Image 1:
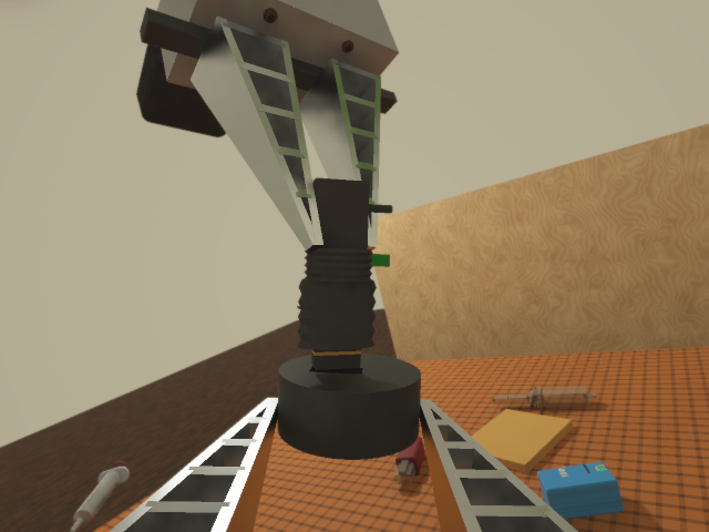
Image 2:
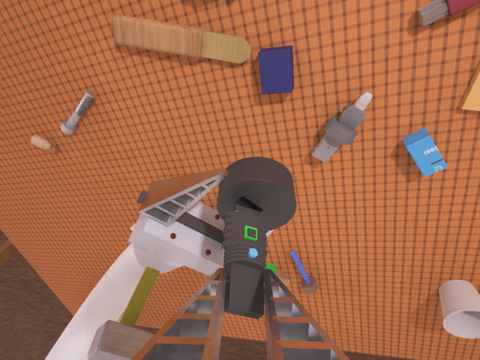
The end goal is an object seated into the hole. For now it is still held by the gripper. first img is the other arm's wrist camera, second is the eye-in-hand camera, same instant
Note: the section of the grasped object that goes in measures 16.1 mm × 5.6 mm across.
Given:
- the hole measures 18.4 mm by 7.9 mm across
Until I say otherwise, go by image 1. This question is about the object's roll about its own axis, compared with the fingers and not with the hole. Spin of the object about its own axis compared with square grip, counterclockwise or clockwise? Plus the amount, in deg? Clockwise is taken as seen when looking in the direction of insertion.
23.9° clockwise
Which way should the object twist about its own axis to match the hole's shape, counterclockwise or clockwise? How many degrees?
19.1° clockwise
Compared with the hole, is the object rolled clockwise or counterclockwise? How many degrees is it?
19.1° counterclockwise
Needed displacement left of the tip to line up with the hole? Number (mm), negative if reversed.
0
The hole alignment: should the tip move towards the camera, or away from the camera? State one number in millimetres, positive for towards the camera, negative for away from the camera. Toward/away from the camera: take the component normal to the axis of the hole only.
-3
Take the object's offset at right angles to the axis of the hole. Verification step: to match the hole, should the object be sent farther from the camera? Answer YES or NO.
YES
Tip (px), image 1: (335, 366)
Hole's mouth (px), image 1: (336, 369)
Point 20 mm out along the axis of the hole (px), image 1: (338, 313)
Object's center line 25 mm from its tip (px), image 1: (337, 295)
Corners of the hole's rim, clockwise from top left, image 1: (312, 365), (362, 368), (361, 374), (308, 371)
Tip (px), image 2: (246, 210)
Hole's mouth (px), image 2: (249, 206)
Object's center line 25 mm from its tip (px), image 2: (245, 244)
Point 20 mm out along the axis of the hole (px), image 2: (248, 232)
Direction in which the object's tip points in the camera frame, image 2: [0.03, -0.70, 0.71]
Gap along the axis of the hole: 2 mm
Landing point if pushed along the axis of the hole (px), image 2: (246, 208)
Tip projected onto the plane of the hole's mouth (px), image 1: (335, 372)
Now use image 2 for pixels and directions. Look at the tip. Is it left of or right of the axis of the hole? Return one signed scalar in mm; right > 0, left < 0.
-2
